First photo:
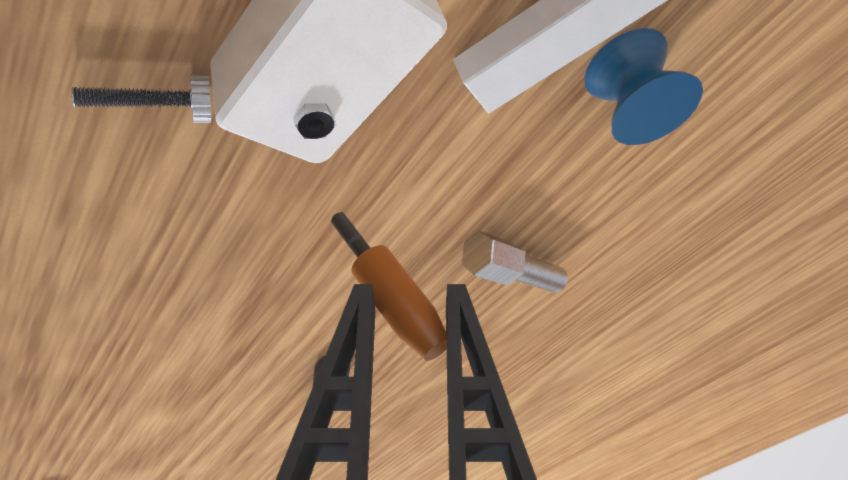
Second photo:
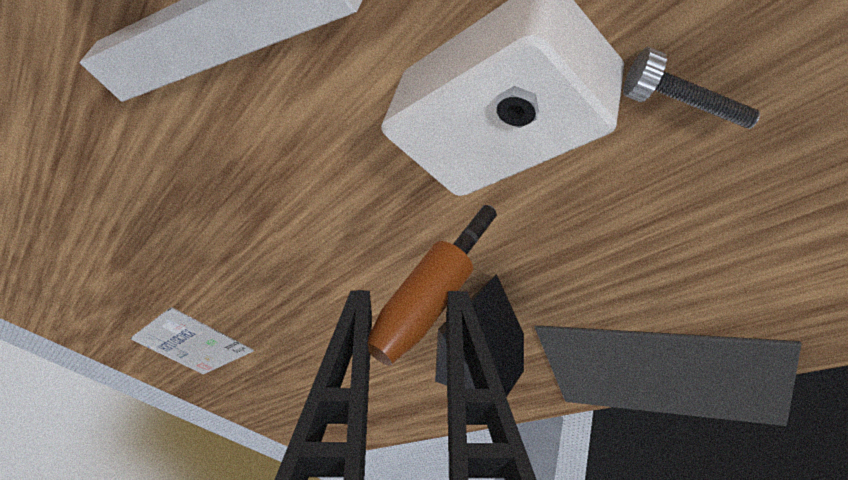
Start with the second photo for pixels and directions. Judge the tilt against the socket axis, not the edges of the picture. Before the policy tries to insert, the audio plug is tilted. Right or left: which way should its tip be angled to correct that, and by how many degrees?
Left, 19 degrees
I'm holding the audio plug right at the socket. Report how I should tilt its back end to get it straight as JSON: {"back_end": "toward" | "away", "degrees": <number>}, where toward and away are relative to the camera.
{"back_end": "toward", "degrees": 2}
